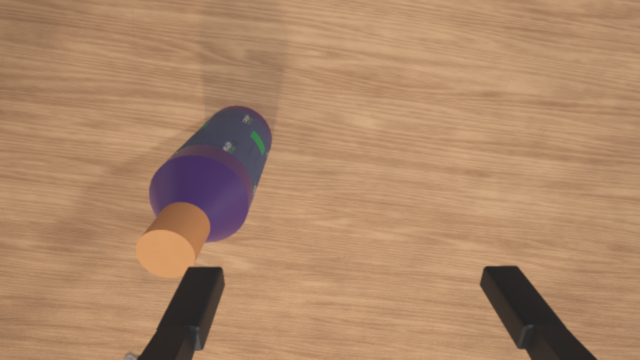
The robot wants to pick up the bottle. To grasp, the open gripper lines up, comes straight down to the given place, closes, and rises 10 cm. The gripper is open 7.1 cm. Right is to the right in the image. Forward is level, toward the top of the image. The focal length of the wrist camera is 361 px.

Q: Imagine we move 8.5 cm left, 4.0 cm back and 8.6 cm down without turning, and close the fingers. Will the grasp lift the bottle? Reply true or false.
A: true

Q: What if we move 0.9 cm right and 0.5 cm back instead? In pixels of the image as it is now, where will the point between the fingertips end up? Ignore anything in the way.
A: [385, 289]

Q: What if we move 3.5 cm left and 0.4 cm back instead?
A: [226, 288]

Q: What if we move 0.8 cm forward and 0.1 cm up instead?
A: [354, 256]

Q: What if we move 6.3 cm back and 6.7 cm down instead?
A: [336, 288]

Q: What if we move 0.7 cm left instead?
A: [326, 276]

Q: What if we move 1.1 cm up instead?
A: [356, 303]

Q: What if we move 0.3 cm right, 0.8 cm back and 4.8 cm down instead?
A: [349, 214]
